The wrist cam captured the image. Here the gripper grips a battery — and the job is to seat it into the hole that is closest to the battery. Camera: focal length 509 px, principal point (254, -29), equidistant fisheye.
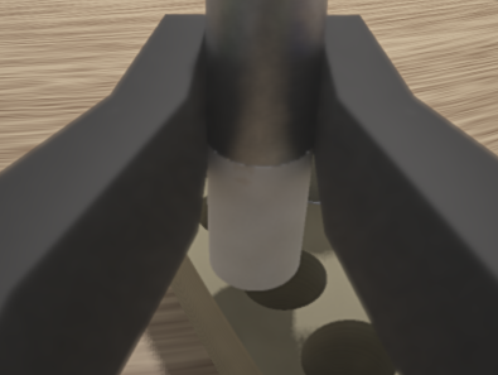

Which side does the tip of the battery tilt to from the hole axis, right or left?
left
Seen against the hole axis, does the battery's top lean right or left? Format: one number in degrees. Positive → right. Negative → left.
2.1
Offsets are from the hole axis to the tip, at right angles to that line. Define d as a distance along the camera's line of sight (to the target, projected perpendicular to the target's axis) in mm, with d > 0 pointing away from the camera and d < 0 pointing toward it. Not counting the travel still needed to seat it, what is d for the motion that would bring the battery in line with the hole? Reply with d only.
3.8
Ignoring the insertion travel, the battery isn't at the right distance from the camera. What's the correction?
Move it farther from the camera.
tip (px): (254, 258)
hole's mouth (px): (284, 277)
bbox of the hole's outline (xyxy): [240, 247, 327, 310]
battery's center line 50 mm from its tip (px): (265, 35)
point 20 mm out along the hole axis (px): (287, 214)
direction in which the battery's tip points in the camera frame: [-0.03, 0.96, 0.28]
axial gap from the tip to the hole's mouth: 10.8 mm
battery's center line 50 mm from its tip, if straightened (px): (253, 35)
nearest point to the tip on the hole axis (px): (285, 245)
